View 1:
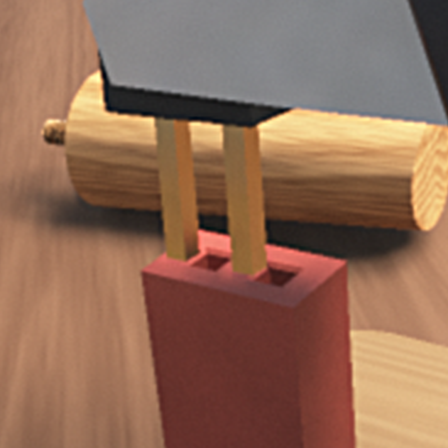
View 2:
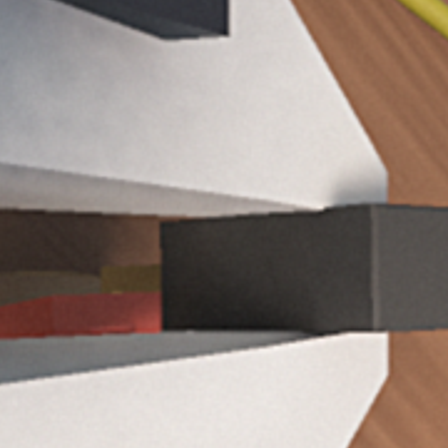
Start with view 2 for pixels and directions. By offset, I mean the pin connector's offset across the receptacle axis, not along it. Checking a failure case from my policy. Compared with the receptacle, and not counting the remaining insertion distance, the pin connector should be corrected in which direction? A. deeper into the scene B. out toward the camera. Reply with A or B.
A

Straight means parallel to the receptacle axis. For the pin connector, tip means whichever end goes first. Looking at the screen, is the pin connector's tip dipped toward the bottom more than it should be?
No

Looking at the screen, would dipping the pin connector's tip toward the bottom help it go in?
Yes

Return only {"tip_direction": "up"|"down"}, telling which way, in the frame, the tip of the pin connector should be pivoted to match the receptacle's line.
{"tip_direction": "down"}

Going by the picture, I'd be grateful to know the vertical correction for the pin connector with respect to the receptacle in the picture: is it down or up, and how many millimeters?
Down, 6.3 mm

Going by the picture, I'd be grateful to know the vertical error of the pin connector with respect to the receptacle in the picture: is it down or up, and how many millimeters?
Up, 6.3 mm
